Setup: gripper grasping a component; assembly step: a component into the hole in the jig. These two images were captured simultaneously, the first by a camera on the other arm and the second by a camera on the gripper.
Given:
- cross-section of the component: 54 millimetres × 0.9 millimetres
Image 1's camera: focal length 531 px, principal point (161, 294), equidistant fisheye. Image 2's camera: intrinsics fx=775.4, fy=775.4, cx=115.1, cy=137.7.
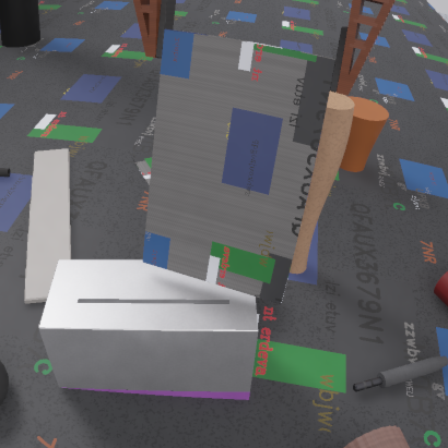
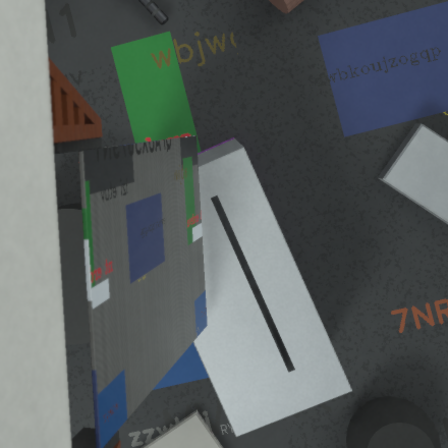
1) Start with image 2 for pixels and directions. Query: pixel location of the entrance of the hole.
(253, 284)
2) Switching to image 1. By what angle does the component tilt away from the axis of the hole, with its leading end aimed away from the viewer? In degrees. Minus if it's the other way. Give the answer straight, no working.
-12
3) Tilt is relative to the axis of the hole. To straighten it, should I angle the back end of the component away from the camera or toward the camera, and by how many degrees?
Toward the camera, 12 degrees
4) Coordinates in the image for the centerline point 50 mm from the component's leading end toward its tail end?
(231, 151)
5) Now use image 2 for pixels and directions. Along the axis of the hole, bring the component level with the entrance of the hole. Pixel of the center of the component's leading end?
(200, 228)
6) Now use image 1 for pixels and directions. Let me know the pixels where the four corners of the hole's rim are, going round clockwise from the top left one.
(78, 298), (228, 299), (228, 304), (77, 302)
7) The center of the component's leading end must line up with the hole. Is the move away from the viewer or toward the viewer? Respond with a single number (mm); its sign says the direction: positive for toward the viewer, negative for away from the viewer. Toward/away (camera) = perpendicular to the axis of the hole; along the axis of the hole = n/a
+6.0
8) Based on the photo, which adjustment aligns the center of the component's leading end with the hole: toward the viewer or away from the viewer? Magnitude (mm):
Toward, 6.0 mm
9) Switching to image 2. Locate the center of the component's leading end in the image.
(200, 230)
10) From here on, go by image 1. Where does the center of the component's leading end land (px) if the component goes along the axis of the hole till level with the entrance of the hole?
(210, 287)
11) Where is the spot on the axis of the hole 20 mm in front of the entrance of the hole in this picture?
(148, 259)
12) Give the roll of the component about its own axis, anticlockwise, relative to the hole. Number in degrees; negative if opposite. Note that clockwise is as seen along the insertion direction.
-20
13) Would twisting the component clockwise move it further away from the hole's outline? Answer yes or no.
Yes
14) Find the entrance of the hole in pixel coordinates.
(152, 301)
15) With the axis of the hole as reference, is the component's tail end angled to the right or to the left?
Right
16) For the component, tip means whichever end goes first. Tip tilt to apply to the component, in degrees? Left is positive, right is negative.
-8°
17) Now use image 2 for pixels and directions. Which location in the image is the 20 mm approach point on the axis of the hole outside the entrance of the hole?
(260, 303)
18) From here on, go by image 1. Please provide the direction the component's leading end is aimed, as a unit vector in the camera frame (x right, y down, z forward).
[-0.09, 0.83, 0.54]
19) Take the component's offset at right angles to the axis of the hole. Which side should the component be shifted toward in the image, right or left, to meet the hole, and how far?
Left, 21.0 mm
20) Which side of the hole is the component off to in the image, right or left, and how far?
Right, 21.0 mm
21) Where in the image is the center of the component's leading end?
(210, 282)
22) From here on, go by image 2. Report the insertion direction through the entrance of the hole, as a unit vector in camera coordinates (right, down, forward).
[0.08, -0.07, 0.99]
